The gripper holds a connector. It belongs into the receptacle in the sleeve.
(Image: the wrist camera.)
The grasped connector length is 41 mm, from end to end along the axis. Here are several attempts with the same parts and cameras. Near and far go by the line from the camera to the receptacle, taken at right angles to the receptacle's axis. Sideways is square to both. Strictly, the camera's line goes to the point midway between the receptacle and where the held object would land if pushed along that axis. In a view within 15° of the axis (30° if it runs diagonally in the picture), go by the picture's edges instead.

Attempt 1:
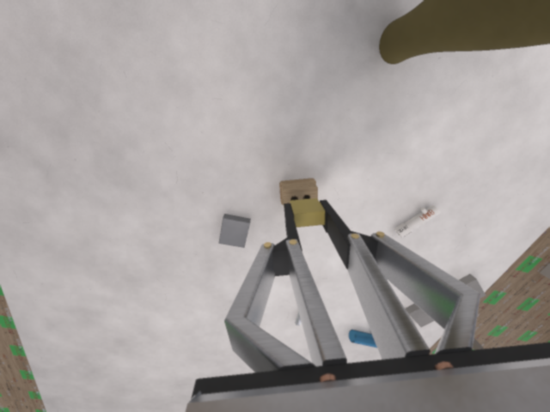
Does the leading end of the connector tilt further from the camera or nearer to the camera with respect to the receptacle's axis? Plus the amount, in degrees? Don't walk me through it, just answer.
0 degrees
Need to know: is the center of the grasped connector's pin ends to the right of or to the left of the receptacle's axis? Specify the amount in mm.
0 mm
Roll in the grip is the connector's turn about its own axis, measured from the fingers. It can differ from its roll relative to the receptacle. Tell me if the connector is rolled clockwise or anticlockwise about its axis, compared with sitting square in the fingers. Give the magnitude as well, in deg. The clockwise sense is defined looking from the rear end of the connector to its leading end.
0 degrees
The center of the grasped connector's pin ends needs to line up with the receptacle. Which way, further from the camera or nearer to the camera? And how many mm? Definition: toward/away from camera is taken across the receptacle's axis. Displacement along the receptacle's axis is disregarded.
0 mm
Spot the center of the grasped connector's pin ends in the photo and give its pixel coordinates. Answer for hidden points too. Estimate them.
[300, 199]

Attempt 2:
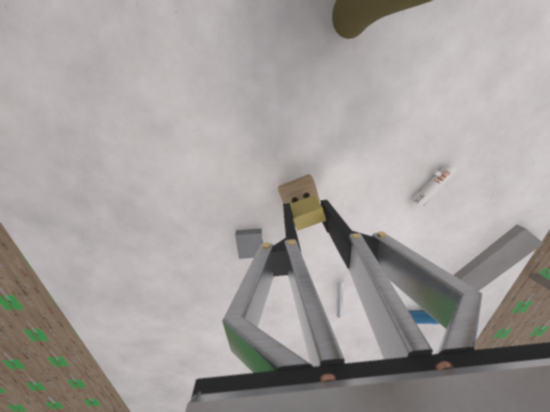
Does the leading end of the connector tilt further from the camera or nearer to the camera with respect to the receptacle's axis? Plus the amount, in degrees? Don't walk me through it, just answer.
0 degrees
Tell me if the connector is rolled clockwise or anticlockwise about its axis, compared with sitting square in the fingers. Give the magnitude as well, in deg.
Anticlockwise, 17 degrees
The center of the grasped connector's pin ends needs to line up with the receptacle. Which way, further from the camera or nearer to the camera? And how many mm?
0 mm
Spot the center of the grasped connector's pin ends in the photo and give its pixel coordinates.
[301, 199]

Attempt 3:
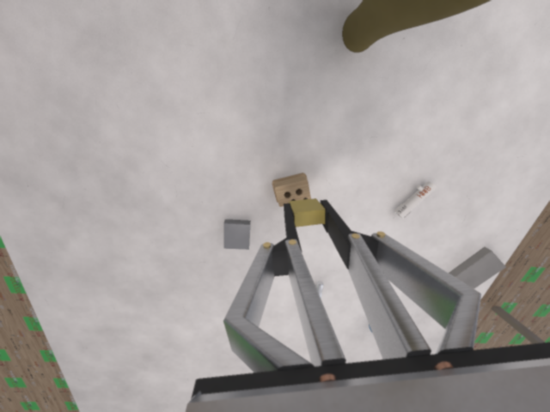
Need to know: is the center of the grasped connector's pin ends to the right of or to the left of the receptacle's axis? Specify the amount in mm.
Right, 3 mm
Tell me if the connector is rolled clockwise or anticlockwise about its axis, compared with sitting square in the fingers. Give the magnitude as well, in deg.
0 degrees
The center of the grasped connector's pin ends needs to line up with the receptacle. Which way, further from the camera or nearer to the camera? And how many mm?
Nearer, 5 mm
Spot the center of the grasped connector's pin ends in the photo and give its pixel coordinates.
[299, 200]

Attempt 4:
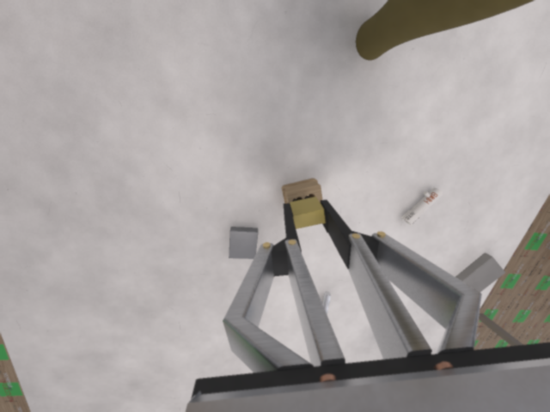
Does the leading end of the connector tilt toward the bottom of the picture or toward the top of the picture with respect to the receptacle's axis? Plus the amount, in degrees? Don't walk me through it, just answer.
Up, 6 degrees
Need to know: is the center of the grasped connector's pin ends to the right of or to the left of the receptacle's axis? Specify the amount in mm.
Left, 5 mm
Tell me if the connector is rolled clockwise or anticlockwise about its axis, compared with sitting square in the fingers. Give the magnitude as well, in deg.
Anticlockwise, 8 degrees
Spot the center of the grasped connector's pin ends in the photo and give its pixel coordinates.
[300, 199]
